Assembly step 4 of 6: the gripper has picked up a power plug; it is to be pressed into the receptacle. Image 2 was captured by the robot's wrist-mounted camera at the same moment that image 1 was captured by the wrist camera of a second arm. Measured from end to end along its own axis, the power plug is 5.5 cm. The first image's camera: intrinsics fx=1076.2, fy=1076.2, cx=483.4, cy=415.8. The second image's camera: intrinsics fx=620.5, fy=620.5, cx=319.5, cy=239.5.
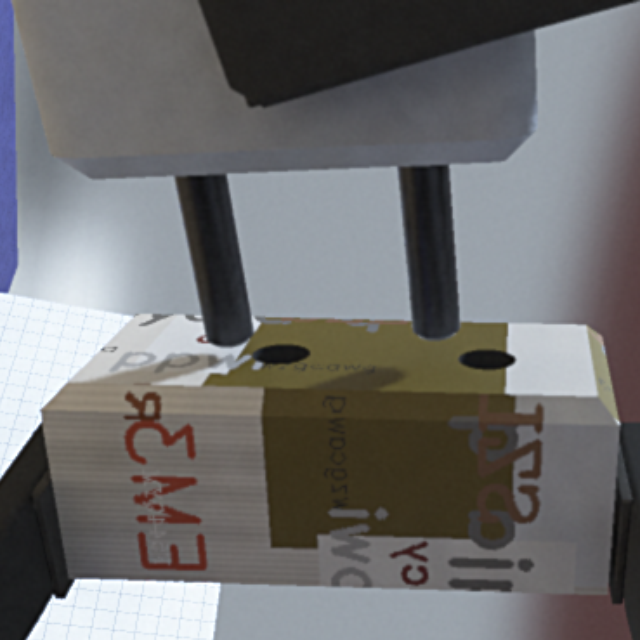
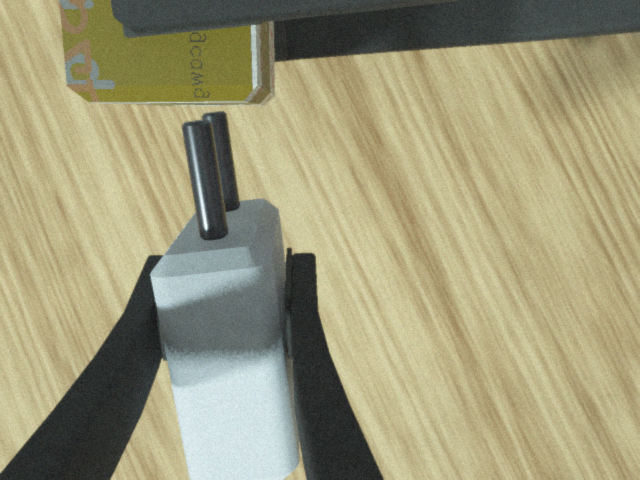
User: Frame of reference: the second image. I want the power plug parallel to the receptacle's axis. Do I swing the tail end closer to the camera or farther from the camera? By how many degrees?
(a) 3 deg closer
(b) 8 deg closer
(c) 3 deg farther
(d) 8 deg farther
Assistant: a
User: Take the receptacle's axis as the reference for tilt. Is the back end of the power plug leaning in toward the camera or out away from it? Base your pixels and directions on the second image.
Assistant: away
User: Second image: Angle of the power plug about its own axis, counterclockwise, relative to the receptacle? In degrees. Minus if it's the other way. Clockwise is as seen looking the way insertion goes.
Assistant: 0
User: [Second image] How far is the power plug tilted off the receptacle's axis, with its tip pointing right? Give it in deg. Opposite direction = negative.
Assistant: -6
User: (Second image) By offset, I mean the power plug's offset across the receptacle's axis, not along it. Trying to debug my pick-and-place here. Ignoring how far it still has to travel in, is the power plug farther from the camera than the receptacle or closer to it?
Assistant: Farther
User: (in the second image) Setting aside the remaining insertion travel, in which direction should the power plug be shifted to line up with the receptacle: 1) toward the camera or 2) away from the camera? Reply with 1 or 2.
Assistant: 1
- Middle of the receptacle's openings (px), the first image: [384, 356]
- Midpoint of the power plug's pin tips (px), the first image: [333, 336]
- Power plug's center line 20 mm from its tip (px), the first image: [304, 117]
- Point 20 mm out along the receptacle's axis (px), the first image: [378, 135]
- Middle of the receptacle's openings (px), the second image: [201, 103]
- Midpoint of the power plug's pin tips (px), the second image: [205, 116]
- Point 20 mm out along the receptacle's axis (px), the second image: [207, 234]
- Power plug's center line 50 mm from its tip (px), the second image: [249, 398]
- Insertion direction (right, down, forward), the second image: [-0.01, -0.98, -0.20]
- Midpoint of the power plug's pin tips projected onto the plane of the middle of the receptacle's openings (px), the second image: [205, 104]
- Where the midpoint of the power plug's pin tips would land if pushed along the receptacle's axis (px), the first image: [334, 354]
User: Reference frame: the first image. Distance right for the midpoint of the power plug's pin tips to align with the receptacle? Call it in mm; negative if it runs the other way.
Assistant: 4.5
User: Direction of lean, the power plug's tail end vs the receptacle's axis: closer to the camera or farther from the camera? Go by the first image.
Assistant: Closer
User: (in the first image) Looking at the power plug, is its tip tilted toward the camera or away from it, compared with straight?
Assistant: away
